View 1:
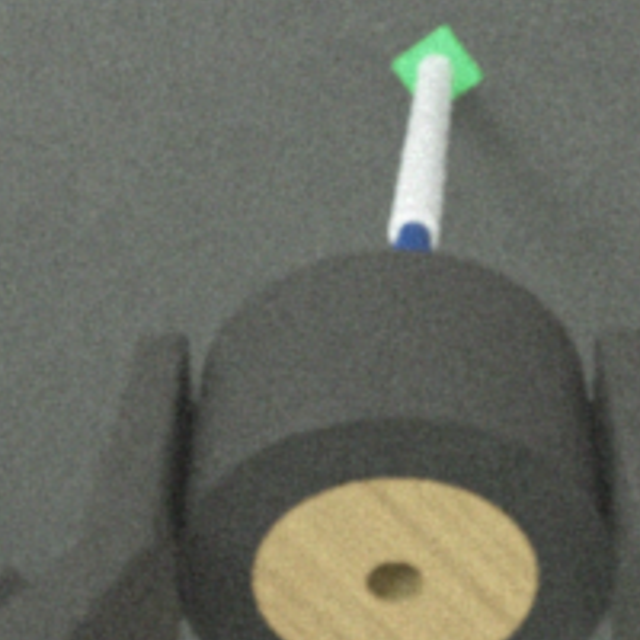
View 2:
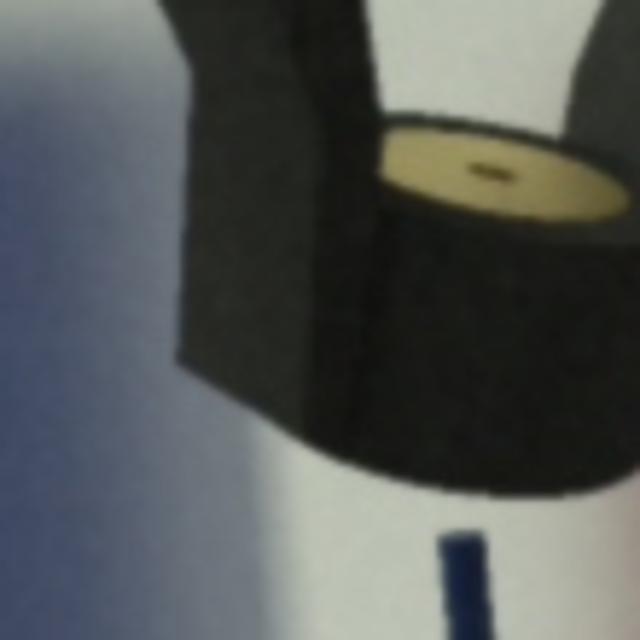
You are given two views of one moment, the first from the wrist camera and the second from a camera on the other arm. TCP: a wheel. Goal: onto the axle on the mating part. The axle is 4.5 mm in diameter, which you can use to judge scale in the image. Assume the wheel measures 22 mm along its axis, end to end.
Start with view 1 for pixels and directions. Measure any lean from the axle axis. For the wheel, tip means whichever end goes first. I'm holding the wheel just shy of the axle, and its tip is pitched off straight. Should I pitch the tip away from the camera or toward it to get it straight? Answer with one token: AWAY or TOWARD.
AWAY
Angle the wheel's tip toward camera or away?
away
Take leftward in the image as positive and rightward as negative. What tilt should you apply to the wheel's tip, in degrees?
-6°
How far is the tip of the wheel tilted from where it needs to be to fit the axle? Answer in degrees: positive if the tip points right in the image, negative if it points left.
-6°
